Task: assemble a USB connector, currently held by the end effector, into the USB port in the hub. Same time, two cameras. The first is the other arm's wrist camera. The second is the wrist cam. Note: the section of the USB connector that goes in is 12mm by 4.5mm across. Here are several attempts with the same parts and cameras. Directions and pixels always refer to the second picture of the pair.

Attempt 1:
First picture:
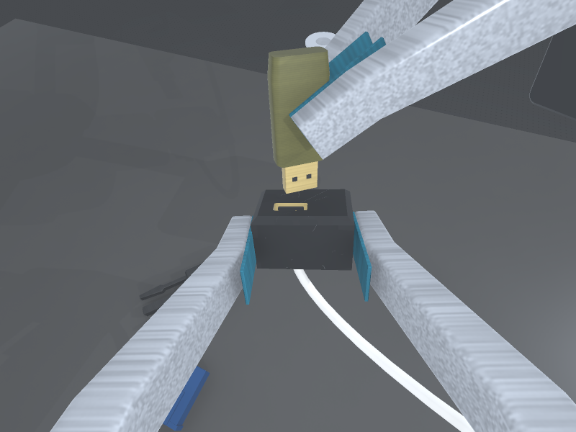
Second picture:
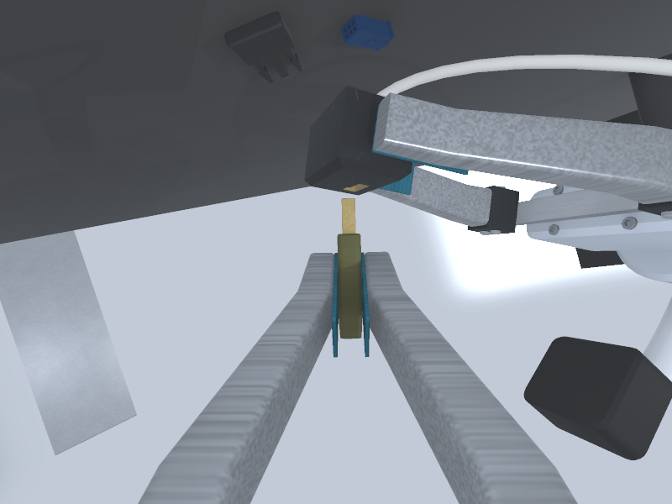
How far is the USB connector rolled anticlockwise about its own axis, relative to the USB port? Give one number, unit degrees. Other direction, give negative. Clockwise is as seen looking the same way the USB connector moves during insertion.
+23
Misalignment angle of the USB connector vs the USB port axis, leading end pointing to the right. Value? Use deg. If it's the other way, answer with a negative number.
-7
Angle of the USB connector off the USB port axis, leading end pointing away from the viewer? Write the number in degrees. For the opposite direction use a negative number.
-1
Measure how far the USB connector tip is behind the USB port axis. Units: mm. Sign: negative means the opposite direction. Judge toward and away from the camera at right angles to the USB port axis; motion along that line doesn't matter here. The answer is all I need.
-4.7
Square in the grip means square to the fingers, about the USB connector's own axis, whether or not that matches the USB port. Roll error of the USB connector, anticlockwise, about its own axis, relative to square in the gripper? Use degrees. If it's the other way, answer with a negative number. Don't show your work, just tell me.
0
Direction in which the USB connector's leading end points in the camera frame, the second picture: [-0.02, -1.00, 0.04]
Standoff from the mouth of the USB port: 6.0 mm

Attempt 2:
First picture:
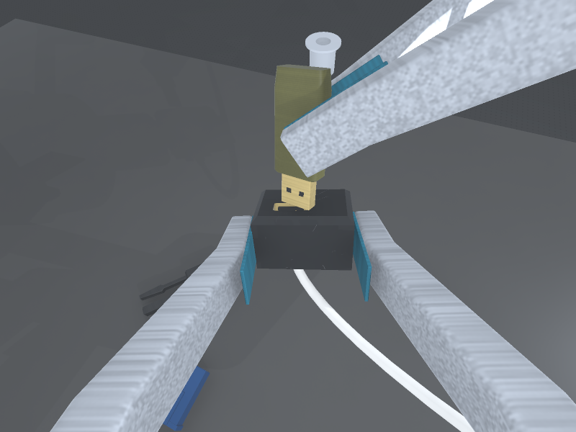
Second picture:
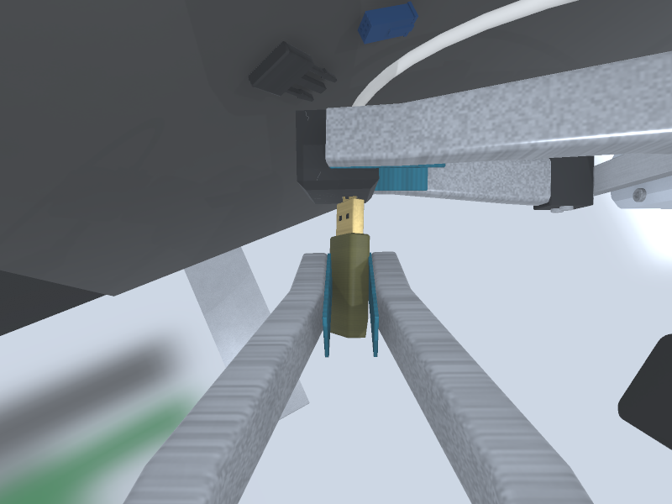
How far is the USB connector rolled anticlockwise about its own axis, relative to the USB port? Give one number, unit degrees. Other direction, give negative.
-29
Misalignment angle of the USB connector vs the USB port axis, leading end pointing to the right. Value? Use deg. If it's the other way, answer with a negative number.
+2
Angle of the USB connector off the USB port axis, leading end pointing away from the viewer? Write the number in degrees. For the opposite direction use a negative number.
+4
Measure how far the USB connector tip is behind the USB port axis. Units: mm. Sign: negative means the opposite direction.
-2.9
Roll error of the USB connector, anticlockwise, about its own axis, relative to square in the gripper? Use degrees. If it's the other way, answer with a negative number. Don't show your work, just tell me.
-29
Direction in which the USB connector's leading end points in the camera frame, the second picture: [0.03, -1.00, 0.08]
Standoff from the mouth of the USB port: 1.3 mm
